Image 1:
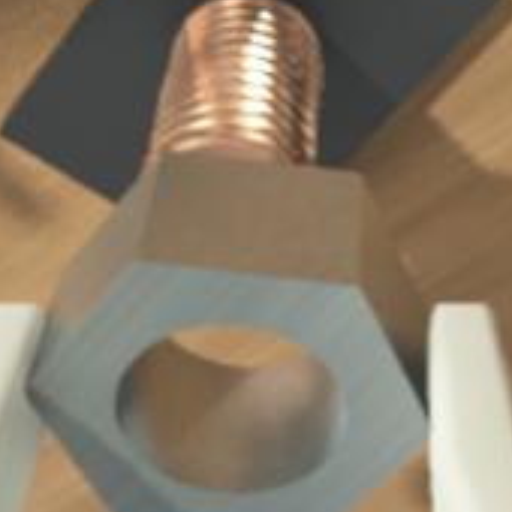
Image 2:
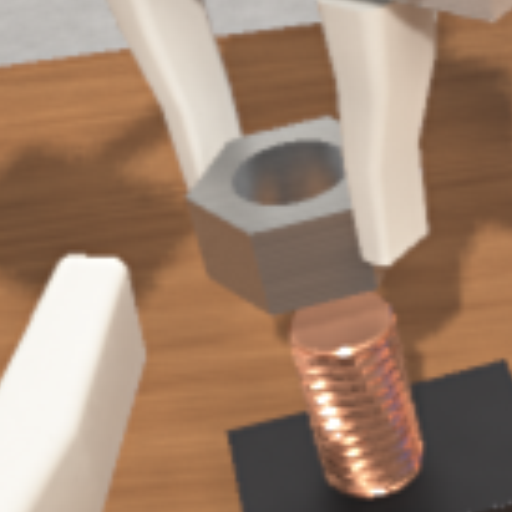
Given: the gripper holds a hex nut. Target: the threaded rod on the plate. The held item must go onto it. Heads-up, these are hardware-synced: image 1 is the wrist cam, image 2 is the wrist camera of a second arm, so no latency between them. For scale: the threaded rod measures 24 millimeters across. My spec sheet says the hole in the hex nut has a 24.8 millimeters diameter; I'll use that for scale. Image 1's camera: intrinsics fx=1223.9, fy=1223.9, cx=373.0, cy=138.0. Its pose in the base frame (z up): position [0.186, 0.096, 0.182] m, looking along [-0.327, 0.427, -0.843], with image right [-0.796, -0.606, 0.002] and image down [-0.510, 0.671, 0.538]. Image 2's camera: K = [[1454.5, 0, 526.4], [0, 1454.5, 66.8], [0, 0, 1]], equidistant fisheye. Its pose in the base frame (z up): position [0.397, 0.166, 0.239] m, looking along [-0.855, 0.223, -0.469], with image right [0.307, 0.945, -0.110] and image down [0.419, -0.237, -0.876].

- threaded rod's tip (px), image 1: x=222, y=212
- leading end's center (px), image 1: x=247, y=291
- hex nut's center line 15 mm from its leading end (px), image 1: x=235, y=378
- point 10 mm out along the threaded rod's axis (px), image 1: x=214, y=259
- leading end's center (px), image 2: x=309, y=253
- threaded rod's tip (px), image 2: x=340, y=319
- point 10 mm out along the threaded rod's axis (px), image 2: x=331, y=282
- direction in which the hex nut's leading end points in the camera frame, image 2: [0.11, 0.88, 0.47]
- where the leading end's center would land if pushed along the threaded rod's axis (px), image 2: x=323, y=313
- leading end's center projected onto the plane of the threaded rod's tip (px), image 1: x=257, y=211
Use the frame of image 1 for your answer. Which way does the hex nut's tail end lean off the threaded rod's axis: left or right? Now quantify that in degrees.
0°
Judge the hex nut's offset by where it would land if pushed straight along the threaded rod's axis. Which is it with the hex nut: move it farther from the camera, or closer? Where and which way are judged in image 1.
Move it farther from the camera, 1.0 mm.
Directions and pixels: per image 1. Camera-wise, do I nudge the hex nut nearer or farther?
farther
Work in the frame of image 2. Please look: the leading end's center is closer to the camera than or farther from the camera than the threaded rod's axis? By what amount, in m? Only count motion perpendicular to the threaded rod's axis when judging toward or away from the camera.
0.0034 m farther
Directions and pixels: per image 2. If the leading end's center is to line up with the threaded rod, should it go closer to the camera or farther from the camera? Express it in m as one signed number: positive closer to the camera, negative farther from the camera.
0.0034
